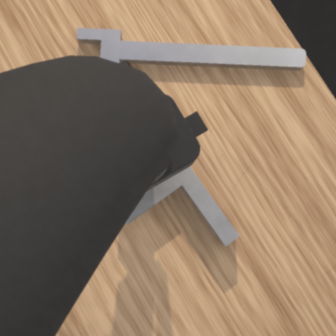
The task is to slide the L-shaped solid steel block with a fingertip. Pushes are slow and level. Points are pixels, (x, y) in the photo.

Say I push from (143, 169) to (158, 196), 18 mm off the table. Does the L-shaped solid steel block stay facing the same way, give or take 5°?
No.
